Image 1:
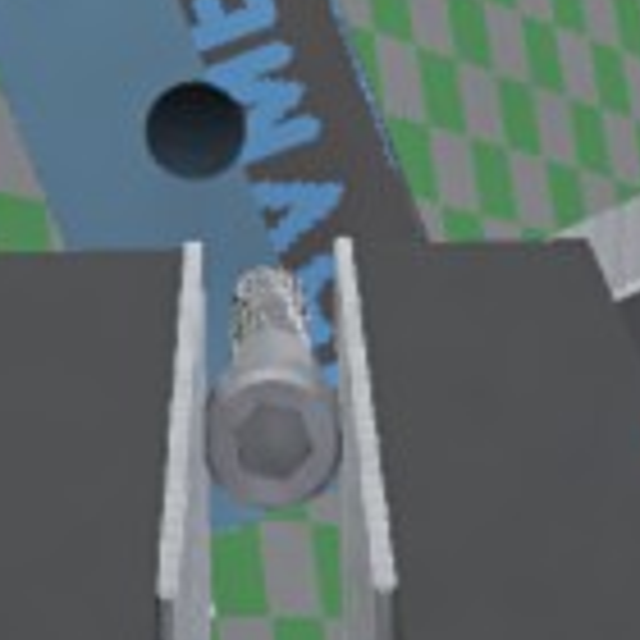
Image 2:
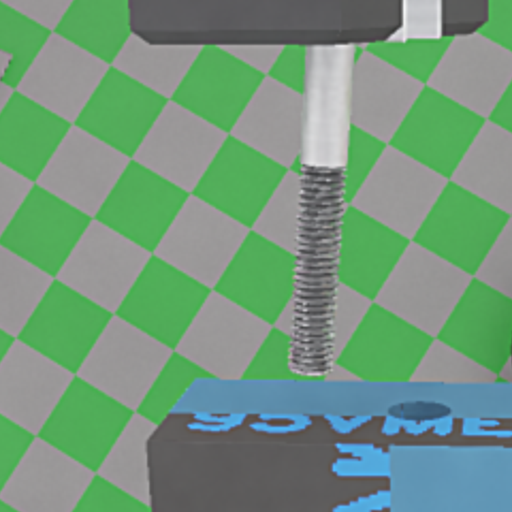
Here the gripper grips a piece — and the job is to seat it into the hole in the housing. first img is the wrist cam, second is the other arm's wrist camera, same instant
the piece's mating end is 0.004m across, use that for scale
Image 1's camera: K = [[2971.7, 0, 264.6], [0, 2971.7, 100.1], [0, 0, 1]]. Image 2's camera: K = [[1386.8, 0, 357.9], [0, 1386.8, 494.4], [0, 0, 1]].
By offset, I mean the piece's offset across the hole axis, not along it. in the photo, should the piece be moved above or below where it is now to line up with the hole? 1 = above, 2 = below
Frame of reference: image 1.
1
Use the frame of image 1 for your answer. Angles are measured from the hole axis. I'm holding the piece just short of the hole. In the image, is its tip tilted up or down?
Down
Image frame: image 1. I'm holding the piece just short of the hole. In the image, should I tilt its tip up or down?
Up
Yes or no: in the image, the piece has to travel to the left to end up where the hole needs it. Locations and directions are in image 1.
Yes
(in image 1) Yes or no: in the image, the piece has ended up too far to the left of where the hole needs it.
No
